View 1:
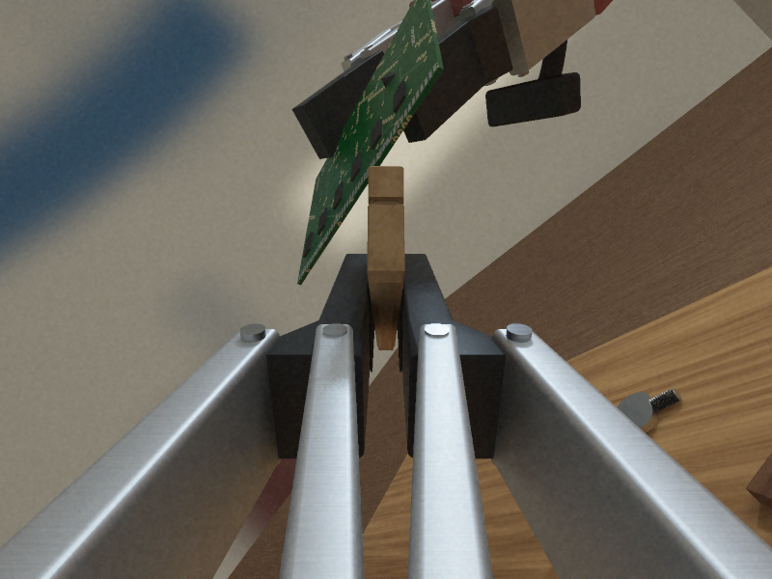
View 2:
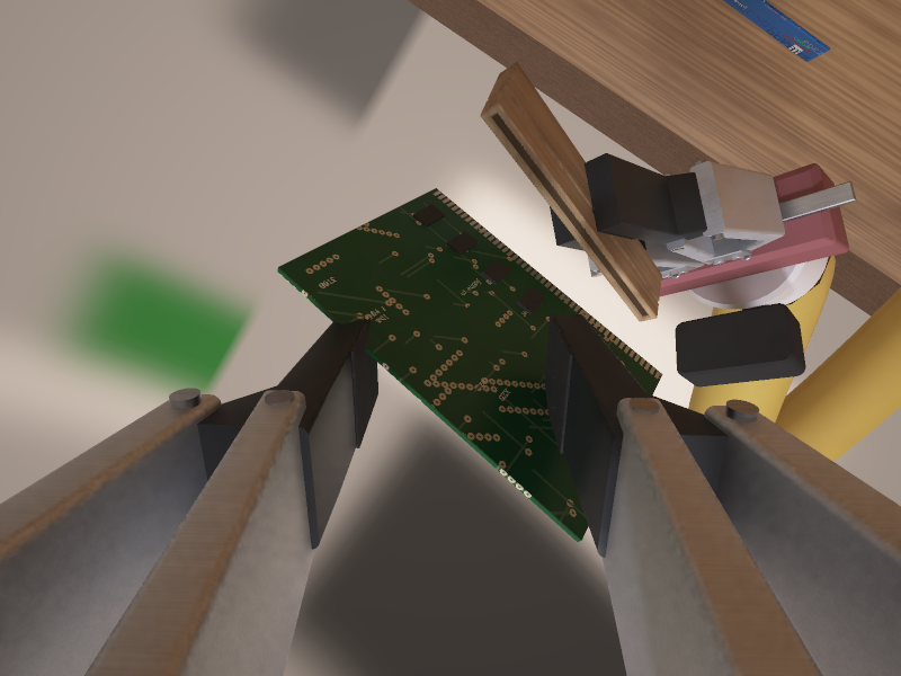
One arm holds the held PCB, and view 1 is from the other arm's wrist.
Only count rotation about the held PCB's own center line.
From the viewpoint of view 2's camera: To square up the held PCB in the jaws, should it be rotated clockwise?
No
